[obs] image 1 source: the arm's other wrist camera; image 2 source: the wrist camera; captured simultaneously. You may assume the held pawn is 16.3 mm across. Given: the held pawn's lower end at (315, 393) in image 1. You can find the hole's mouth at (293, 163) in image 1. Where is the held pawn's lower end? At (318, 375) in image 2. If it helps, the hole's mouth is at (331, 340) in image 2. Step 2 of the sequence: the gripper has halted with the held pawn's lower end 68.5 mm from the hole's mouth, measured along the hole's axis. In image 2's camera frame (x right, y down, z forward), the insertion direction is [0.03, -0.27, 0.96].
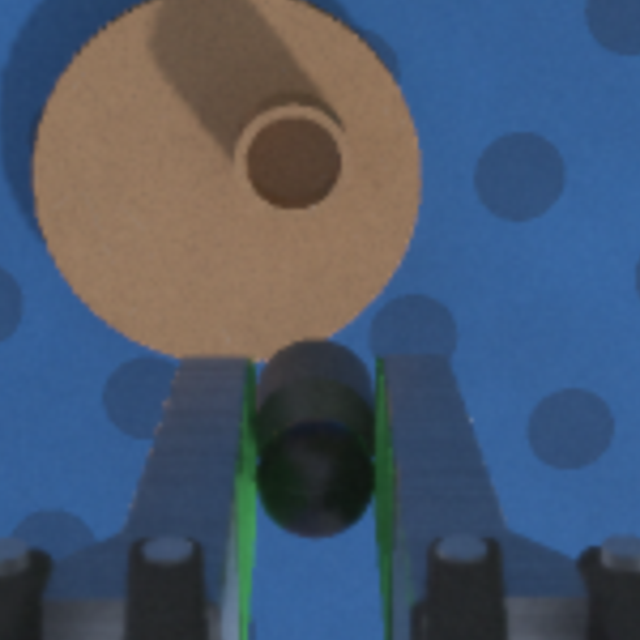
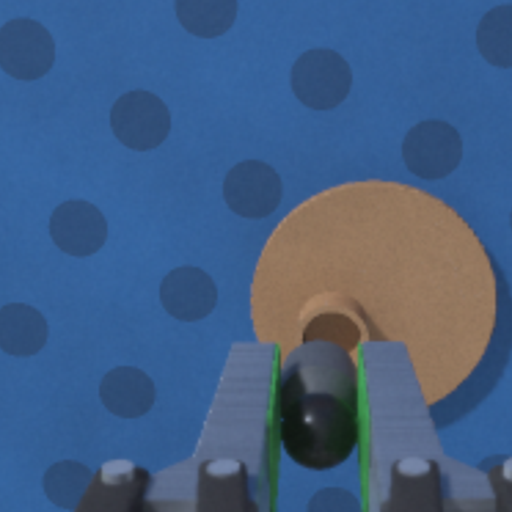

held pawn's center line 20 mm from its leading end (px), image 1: (315, 451)
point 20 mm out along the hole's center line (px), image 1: (296, 191)
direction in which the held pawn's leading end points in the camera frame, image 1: [-0.01, -0.27, 0.96]
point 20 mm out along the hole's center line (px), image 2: (330, 366)
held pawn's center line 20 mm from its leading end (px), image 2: (319, 413)
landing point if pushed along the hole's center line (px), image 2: (327, 284)
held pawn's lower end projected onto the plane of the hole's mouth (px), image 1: (300, 253)
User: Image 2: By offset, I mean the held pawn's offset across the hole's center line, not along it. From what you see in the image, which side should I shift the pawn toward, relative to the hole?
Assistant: The right
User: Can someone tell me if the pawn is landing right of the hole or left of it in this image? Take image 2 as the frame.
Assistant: It's landing left of it.
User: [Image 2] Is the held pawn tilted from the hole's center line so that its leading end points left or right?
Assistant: left
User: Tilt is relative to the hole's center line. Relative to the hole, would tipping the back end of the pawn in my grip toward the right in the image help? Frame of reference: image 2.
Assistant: No
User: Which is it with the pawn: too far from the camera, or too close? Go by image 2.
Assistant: Too close to the camera, 16 mm.
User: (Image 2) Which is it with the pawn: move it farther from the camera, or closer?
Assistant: Move it farther from the camera, 16 mm.
